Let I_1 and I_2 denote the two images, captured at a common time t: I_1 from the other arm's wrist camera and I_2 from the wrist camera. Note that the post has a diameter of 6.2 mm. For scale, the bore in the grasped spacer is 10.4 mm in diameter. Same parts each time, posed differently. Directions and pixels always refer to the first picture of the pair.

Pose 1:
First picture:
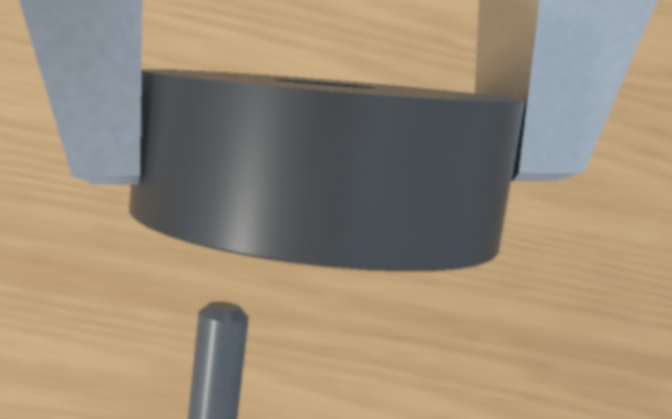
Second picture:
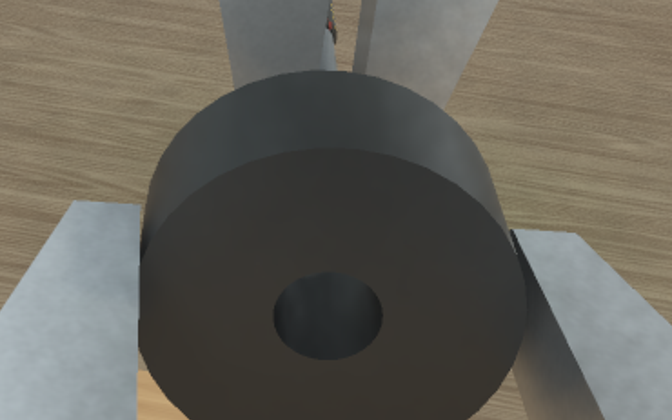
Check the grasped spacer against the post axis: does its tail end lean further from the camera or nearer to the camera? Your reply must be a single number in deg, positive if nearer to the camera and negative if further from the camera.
0

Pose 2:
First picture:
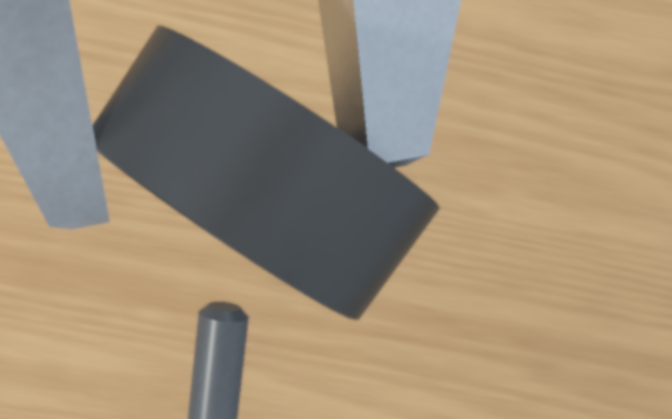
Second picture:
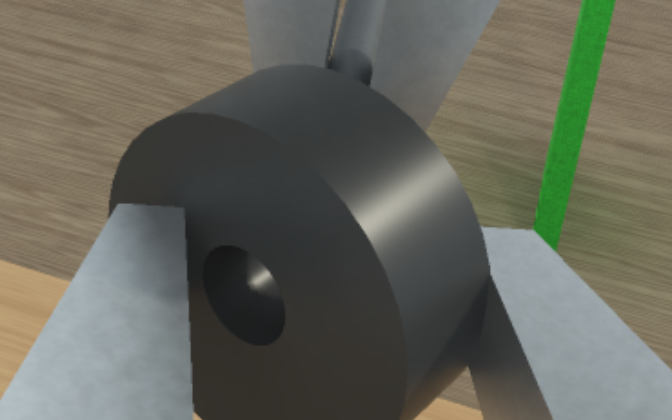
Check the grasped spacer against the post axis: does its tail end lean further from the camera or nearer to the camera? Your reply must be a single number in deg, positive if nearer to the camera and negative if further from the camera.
-7

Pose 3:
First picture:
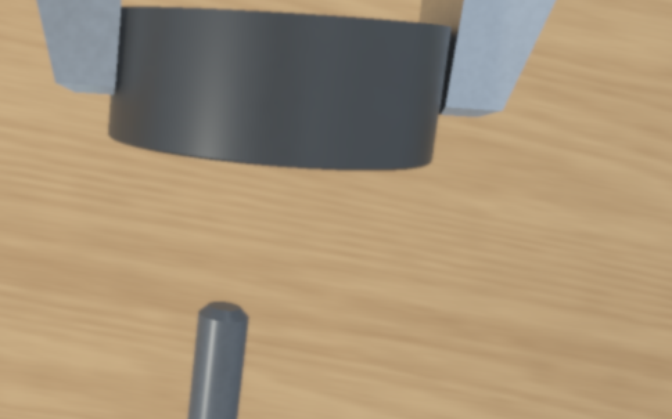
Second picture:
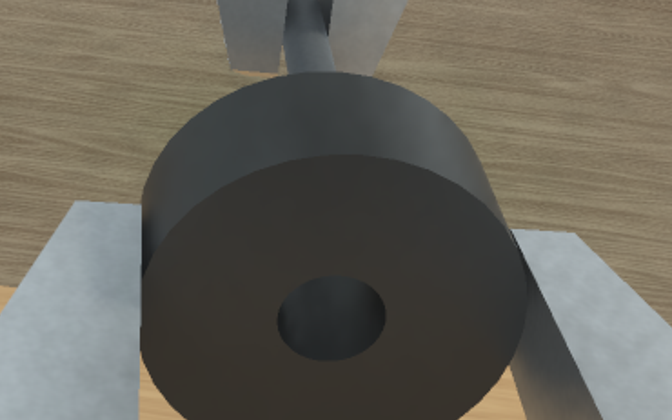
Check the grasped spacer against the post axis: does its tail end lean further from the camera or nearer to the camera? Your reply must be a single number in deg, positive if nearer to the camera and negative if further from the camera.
0

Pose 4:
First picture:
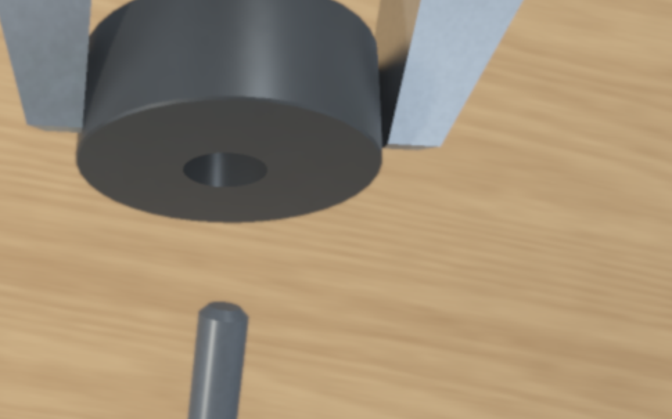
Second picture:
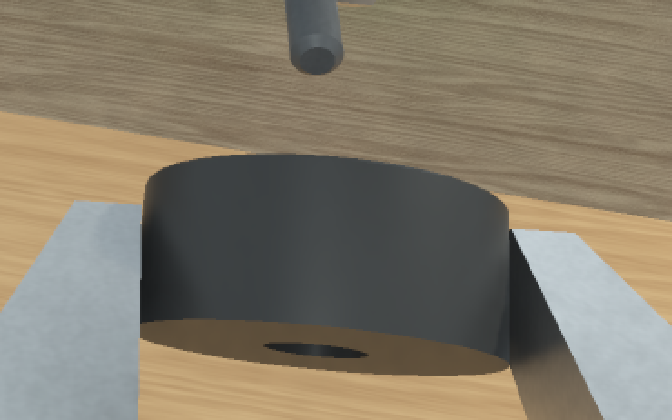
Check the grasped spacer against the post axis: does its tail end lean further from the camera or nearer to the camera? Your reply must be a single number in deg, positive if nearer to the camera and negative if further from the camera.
-31

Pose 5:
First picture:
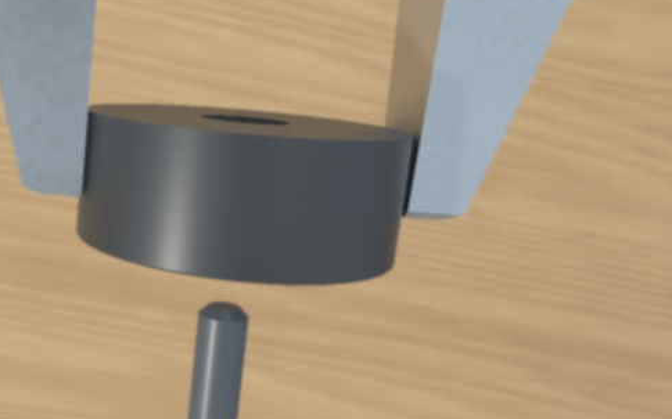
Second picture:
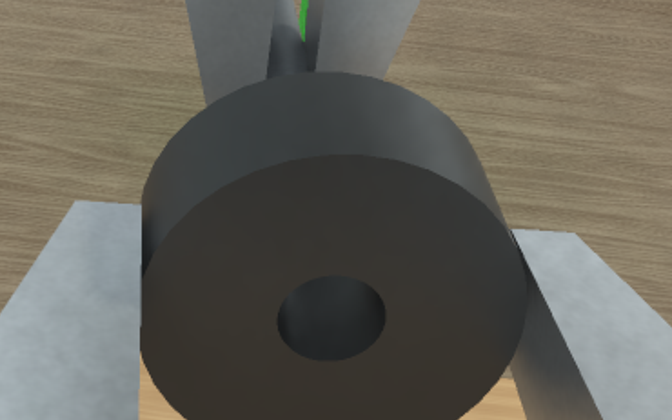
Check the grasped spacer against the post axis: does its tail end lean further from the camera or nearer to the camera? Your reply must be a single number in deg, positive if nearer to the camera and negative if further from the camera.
0

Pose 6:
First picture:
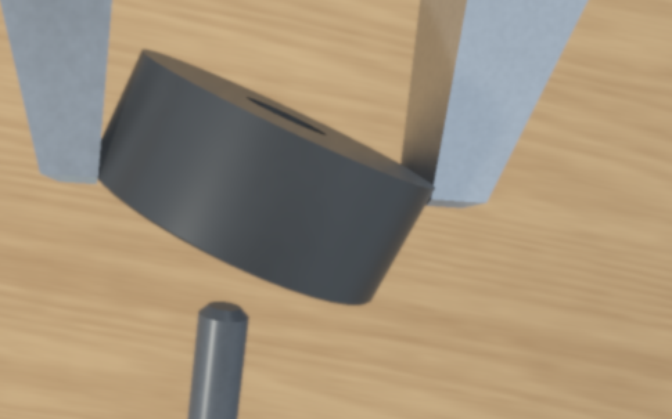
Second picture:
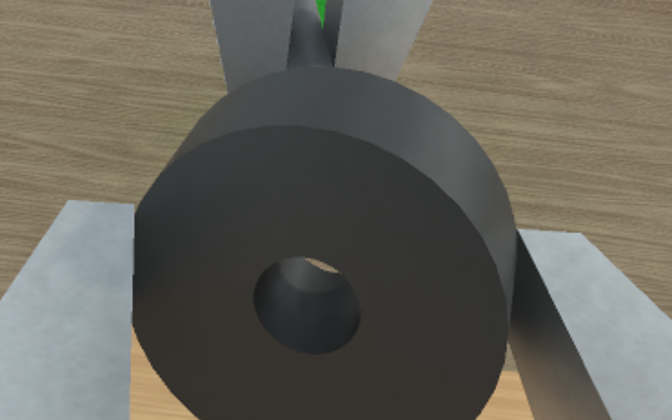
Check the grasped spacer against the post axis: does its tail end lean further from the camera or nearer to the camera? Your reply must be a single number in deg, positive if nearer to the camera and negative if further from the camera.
1
